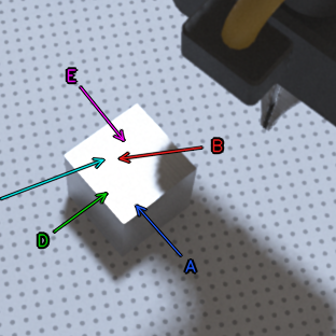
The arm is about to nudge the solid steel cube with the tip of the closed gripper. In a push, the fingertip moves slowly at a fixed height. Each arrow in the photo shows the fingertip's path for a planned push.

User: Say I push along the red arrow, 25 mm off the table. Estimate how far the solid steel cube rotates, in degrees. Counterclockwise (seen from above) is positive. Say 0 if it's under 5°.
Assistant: 28
